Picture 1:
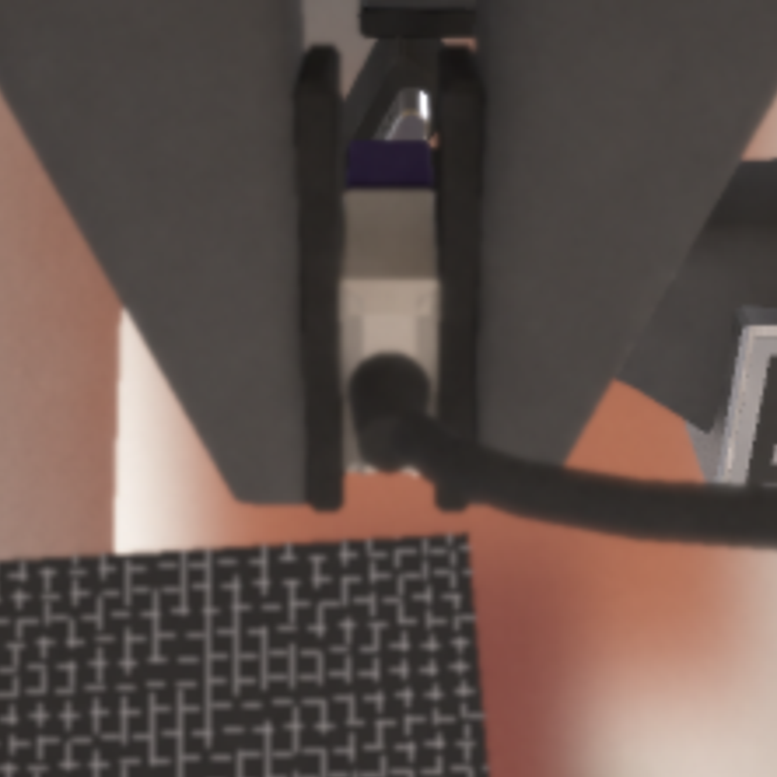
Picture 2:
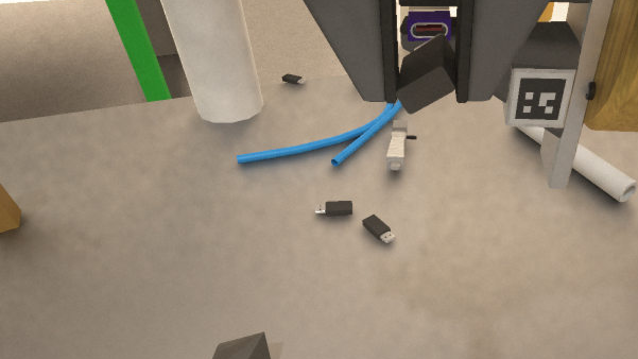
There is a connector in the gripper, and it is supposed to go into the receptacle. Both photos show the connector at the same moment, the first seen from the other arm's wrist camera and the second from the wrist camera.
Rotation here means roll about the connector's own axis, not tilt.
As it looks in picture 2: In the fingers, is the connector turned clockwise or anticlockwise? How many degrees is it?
Anticlockwise, 31 deg

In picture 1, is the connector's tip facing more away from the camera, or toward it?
Toward

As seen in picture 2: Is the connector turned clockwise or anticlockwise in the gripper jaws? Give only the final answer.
Anticlockwise
